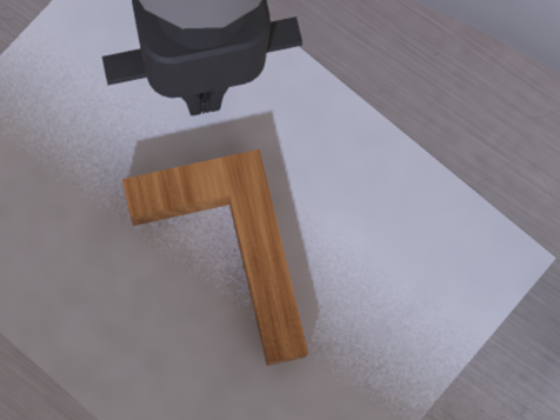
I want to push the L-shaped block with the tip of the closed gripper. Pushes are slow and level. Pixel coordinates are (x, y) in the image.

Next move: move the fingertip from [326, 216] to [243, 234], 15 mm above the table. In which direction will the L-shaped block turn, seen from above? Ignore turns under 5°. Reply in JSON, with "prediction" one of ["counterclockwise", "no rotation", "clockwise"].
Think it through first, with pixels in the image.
In the image, it goes mostly left.
The center of mass is at [234, 236].
The push's line passes through the center of mass.
Pushing left, through the center of mass, slides it with almost no turn.
Answer: {"prediction": "no rotation"}
